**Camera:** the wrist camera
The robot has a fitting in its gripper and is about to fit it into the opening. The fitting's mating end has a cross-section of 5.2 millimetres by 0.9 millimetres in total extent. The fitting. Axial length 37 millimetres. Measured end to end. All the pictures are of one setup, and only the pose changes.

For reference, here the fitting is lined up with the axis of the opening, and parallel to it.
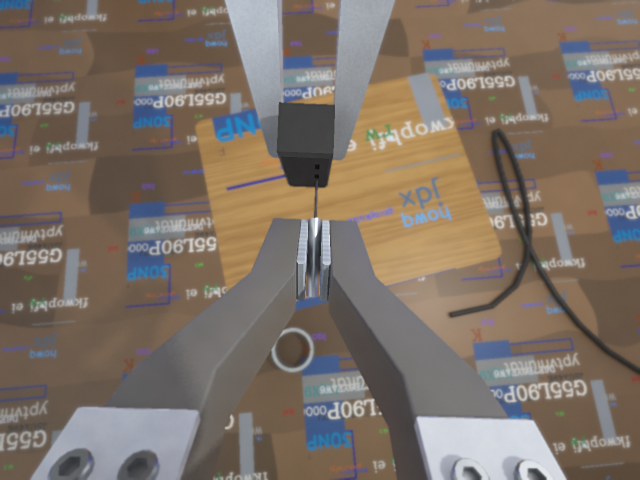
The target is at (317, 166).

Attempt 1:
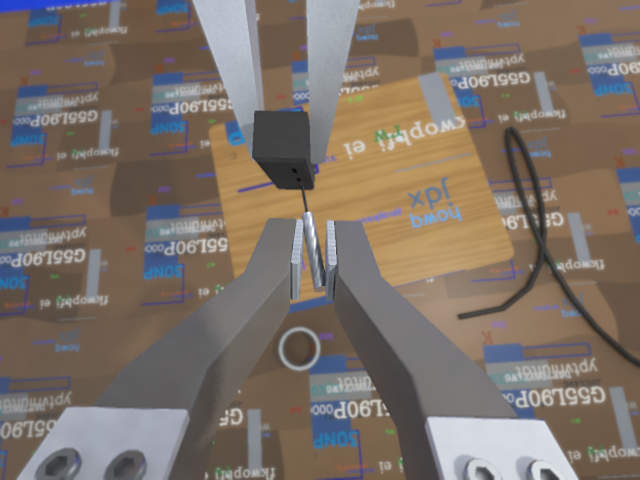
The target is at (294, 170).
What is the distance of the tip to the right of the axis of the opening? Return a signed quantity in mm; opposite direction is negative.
+3

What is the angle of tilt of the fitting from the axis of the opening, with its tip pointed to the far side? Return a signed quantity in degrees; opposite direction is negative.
+19

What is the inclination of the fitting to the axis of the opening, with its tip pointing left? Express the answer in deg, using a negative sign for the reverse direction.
+11

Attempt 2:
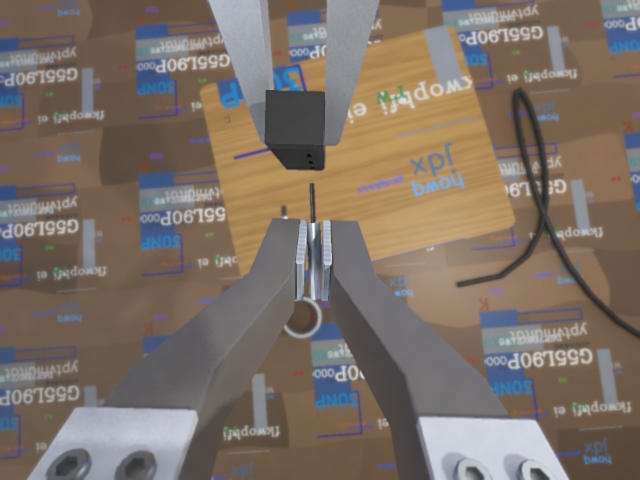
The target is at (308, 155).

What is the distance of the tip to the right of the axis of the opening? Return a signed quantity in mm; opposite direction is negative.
+1

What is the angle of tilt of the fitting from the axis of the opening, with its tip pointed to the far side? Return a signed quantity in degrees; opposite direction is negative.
-5

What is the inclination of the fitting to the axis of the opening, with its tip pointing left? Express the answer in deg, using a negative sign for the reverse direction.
+4

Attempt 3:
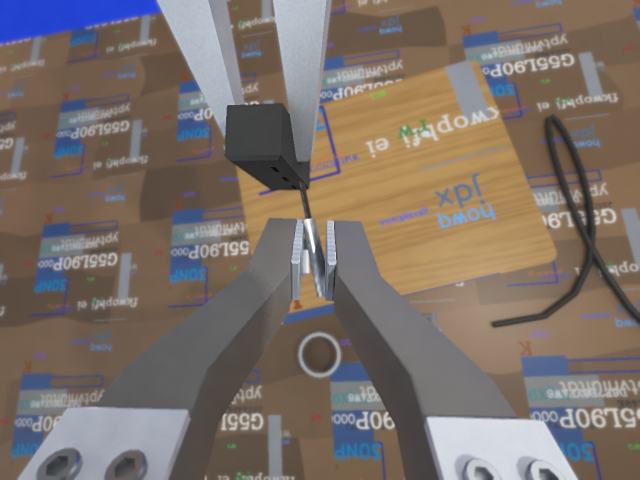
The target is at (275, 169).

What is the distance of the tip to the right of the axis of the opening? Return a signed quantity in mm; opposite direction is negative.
+8

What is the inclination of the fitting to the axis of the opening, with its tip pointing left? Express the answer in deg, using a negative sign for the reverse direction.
+14

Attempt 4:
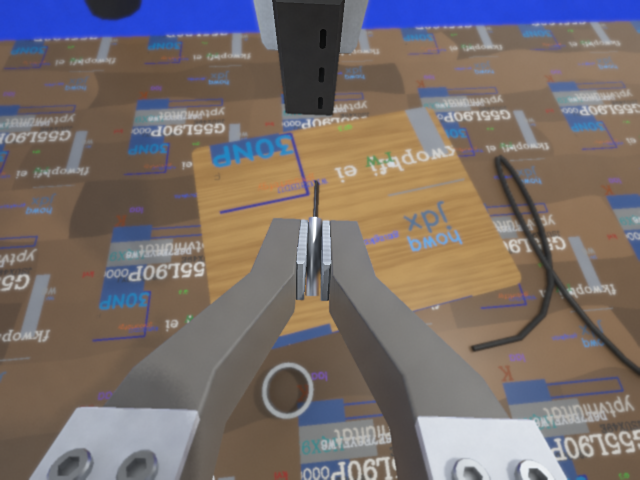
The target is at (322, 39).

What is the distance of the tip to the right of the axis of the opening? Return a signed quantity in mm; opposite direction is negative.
0

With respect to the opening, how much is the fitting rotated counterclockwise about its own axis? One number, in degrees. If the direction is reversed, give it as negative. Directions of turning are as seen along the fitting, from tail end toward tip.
+11

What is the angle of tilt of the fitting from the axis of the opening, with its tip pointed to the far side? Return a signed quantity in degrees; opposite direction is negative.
-9

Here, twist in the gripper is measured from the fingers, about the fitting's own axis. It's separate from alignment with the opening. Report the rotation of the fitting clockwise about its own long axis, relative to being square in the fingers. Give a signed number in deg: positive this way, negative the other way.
-11

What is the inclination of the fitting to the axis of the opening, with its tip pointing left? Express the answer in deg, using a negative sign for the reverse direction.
0

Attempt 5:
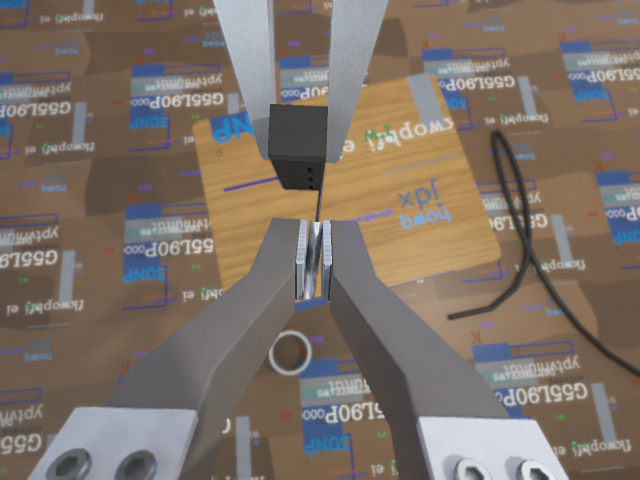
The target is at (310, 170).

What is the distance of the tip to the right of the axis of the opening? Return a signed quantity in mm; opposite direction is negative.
+4

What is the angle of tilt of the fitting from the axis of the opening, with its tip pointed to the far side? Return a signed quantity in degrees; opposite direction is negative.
-9

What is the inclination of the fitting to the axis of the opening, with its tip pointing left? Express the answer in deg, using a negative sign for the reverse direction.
-4

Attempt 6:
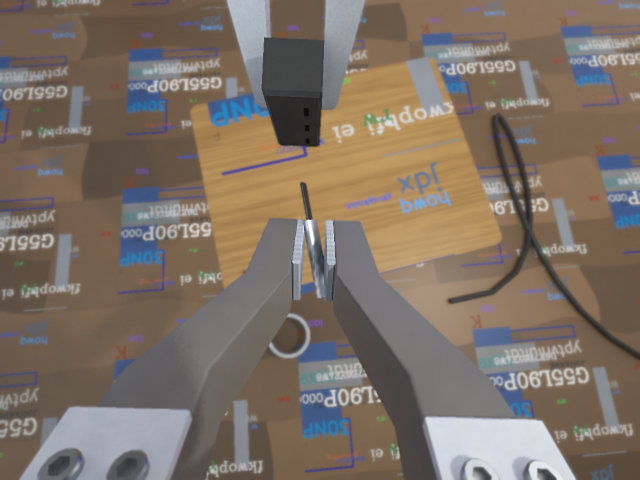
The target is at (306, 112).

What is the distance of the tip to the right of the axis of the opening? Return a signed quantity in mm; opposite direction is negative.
0

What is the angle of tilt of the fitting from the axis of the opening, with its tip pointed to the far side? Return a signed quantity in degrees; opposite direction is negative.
-3

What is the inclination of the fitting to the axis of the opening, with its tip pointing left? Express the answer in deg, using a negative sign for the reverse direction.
+13

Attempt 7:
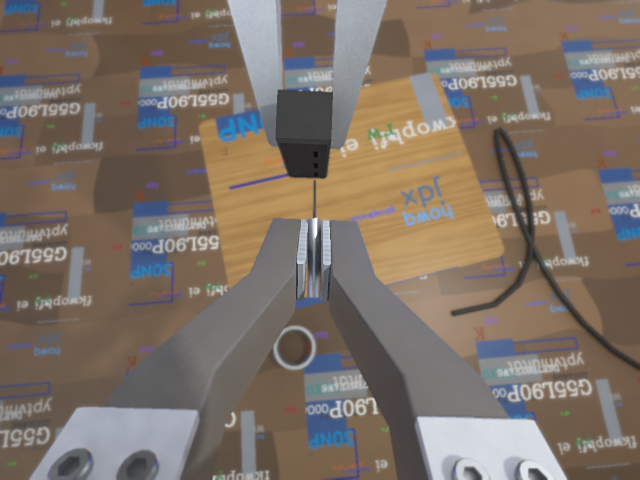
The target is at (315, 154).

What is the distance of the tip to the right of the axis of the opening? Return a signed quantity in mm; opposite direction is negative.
0

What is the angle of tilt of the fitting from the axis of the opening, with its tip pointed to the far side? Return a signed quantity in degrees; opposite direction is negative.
-1

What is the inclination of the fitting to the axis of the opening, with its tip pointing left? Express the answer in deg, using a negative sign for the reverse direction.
+2
